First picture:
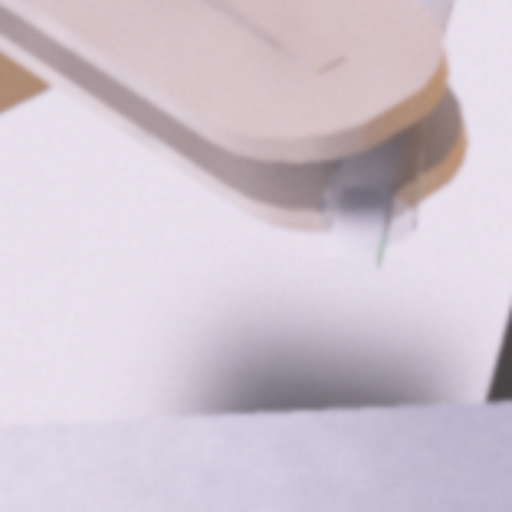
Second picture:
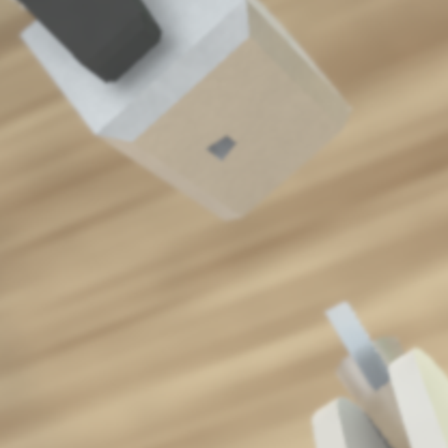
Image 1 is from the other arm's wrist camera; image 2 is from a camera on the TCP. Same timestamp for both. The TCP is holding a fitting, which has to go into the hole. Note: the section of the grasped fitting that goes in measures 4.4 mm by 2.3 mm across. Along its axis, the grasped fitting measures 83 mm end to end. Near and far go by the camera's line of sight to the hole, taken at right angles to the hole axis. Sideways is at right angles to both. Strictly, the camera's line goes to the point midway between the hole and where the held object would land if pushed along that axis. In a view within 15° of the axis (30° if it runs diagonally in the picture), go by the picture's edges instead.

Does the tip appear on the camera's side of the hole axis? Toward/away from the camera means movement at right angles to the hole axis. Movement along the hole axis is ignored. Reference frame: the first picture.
yes

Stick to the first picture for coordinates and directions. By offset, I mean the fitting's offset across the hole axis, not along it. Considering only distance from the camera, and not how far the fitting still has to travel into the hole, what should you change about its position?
Move it farther from the camera

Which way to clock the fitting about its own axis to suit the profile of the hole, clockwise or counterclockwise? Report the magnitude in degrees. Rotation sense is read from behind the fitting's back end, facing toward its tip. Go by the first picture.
6 deg counterclockwise

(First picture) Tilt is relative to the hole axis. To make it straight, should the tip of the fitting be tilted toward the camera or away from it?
The tip should be tilted 7° toward the camera.

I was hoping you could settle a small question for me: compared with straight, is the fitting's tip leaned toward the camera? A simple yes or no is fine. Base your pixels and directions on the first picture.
No
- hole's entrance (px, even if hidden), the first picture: (287, 461)
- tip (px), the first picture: (357, 264)
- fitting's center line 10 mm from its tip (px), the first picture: (377, 182)
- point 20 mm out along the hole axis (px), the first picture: (340, 285)
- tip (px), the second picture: (339, 310)
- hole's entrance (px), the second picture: (222, 147)
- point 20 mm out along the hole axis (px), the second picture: (335, 289)
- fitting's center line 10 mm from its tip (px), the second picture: (389, 393)
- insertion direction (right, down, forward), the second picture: [-0.55, -0.76, 0.33]
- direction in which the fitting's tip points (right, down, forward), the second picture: [-0.47, -0.84, 0.29]
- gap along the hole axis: 21.4 mm
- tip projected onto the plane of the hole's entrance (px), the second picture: (219, 158)
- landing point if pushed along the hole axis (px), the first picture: (304, 449)

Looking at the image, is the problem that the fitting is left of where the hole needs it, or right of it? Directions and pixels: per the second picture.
It's left of it.

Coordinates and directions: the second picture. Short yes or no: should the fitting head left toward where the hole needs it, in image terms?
No
